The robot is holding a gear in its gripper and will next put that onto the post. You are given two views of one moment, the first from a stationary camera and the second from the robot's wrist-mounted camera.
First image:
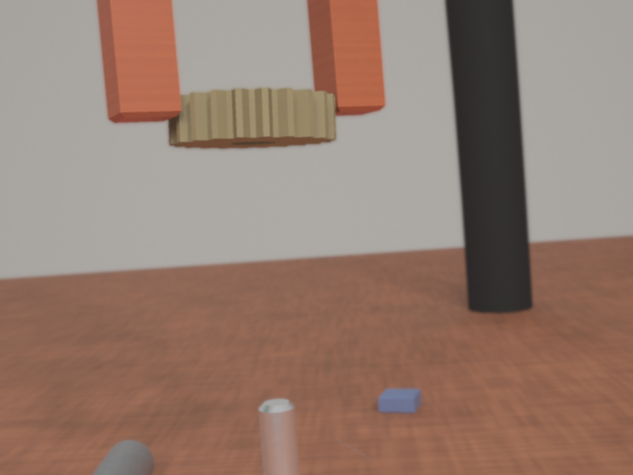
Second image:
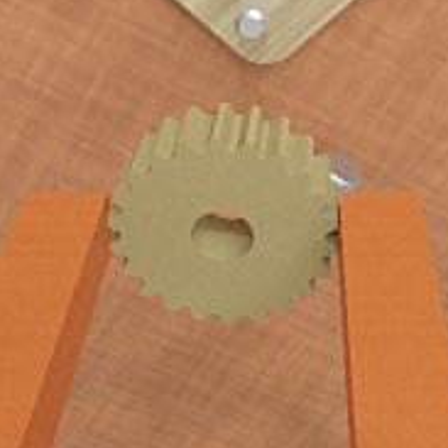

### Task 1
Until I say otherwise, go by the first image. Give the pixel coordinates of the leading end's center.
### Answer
[253, 143]
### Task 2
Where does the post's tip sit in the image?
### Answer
[276, 402]
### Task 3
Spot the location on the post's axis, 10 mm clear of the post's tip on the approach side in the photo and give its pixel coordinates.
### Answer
[273, 362]
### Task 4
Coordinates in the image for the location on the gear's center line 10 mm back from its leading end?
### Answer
[251, 101]
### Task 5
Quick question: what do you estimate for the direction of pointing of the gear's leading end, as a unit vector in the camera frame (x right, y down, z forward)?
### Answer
[0.04, 1.00, 0.05]
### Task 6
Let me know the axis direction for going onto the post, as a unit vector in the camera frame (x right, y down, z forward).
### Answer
[0.07, 1.00, 0.07]
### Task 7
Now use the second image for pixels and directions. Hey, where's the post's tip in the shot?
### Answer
[251, 27]
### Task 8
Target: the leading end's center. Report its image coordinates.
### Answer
[230, 195]
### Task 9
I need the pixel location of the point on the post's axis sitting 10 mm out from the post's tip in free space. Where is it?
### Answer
[248, 46]
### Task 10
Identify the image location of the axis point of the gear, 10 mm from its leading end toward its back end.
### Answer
[223, 233]
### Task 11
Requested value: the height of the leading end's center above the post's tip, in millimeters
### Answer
64.0 mm
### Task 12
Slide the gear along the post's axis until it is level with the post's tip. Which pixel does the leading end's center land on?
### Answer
[251, 33]
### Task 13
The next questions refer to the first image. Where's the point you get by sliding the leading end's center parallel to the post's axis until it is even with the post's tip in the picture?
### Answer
[273, 400]
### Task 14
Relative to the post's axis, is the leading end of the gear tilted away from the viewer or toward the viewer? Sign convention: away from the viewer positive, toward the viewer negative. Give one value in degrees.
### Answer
-1
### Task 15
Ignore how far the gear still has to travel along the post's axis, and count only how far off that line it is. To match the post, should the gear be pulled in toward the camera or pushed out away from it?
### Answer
Pulled in
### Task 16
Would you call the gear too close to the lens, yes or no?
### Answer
No
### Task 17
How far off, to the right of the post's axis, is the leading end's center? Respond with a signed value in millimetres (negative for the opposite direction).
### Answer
-0.7
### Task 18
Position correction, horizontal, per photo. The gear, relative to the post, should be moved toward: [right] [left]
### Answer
Right
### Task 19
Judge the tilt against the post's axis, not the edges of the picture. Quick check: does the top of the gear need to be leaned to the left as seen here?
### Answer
Yes.
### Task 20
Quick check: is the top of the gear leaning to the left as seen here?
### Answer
No.
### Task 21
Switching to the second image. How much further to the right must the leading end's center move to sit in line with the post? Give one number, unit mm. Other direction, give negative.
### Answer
-0.2
